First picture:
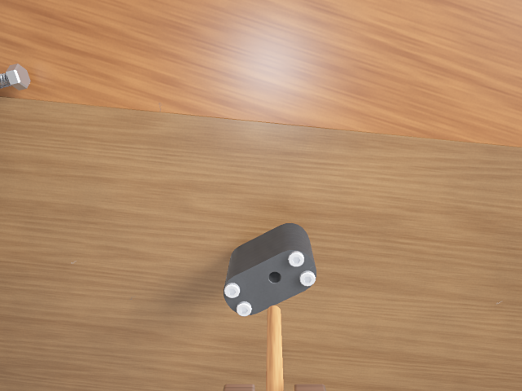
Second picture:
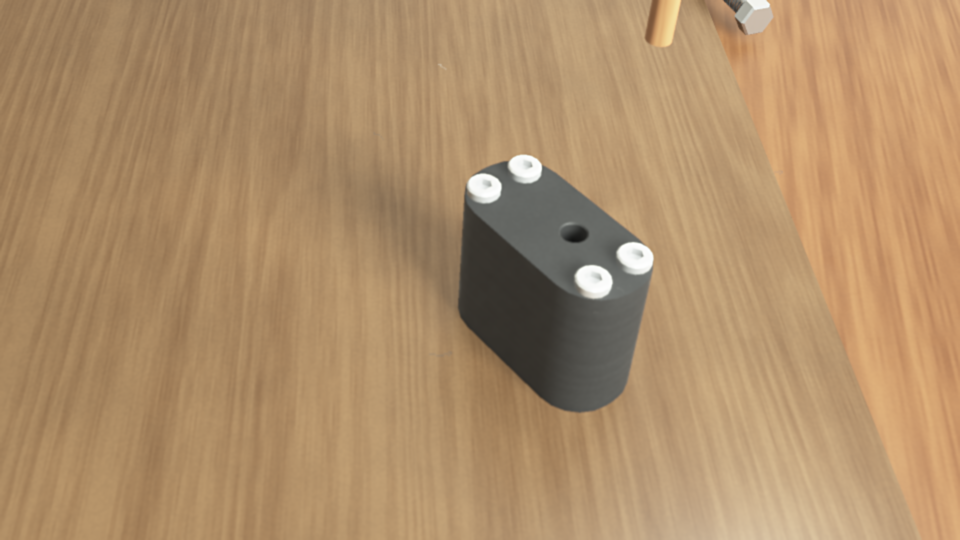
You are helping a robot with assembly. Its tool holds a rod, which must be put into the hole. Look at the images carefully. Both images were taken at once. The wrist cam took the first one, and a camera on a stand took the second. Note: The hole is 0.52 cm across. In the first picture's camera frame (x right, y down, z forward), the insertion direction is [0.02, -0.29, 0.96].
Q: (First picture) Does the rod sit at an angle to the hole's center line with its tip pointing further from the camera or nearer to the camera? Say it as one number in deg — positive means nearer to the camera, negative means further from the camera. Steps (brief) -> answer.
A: Tip at [273, 311]
30 mm back along its center line: [274, 374]
If it were straight, that would be at [274, 375]
The difference has a component of 1.1 px nearer to the camera
At about 3.18 px/mm, that's 1.1 / 3.18 = 0.3 mm
Its tail end leans asin(0.3 / 30) = 1° that way, so its tip points further from the camera
Final answer: -1
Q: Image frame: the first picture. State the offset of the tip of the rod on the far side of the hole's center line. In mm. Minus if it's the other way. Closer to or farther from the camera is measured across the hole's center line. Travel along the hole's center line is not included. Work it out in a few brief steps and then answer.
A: The first picture: tip at [273, 311], hole at [274, 277]
The second picture: tip at [658, 39], hole at [573, 232]
Let g be the gap along the axis, d the offset away from the first picture's camera, and s the offset to the right in the first picture
s ≈ -0.5 mm
In the first picture it looks 10.9 mm out along the axis: 0.47 g + 0.88 d = 10.9
In the second picture it looks 33.1 mm out along the axis: 0.74 g - 0.23 d - 0.63 s = 33.1
Solving: g = 41.3 mm, d = -9.7 mm
Final answer: -9.7
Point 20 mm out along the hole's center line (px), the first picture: [275, 302]
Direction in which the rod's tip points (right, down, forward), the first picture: [0.02, -0.28, 0.96]
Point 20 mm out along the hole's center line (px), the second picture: [586, 148]
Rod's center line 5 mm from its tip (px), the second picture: [663, 12]
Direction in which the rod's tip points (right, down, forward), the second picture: [-0.06, 0.71, 0.70]
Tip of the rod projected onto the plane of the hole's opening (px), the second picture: [621, 226]
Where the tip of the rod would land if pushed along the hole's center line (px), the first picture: [273, 257]
